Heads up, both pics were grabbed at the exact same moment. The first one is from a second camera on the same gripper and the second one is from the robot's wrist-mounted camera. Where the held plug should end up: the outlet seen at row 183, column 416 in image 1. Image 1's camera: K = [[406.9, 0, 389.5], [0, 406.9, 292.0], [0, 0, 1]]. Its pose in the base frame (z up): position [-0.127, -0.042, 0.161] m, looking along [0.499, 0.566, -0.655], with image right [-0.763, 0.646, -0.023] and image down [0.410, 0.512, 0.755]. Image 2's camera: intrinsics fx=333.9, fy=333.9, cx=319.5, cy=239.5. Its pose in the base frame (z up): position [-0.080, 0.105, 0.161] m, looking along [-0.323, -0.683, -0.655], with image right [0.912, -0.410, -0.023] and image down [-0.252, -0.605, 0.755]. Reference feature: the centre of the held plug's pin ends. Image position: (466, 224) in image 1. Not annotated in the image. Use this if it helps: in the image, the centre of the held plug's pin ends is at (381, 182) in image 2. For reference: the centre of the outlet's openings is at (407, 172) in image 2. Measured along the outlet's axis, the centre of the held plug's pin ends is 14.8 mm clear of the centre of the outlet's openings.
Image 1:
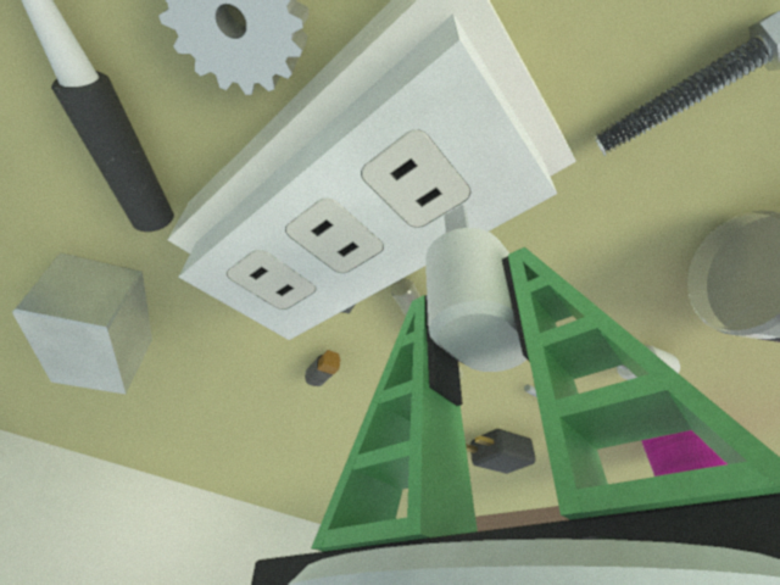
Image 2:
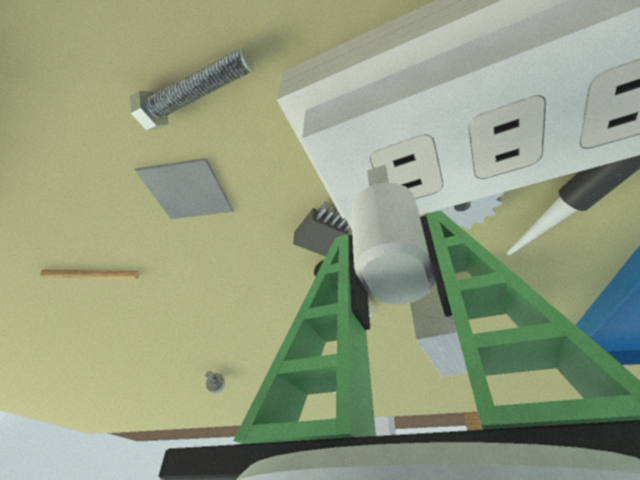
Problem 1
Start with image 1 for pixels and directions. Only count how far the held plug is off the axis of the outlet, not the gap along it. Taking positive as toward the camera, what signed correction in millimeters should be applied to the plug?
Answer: +6 mm
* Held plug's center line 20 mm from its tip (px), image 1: (474, 274)
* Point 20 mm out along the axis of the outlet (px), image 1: (418, 226)
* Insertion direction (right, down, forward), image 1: [0.02, -0.75, 0.66]
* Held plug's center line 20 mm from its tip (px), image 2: (387, 223)
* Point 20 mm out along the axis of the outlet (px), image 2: (416, 207)
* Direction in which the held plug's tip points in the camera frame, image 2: [0.02, -0.75, 0.66]
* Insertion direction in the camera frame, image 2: [0.02, -0.75, 0.66]
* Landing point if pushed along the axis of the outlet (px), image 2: (377, 157)
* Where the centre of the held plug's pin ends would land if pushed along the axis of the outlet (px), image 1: (461, 193)
